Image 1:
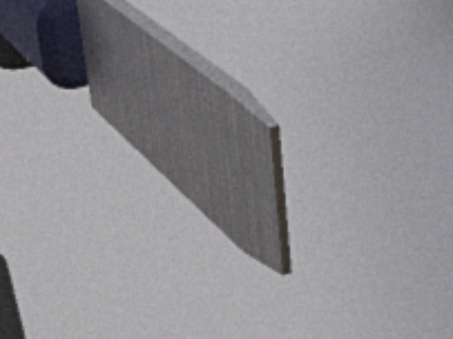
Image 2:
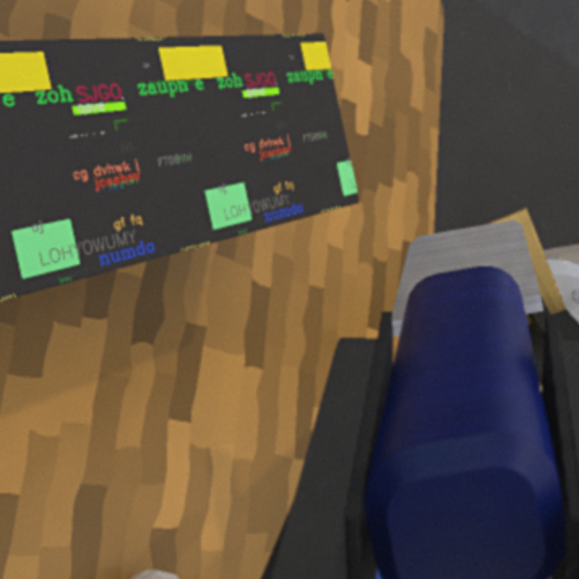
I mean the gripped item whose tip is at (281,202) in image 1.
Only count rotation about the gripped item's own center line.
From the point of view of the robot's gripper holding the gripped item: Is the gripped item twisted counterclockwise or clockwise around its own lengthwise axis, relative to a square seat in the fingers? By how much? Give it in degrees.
counterclockwise, 10.9°
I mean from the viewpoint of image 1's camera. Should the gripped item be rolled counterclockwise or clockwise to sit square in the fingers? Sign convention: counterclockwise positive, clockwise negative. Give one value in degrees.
+10.9
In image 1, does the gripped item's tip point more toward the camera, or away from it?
toward
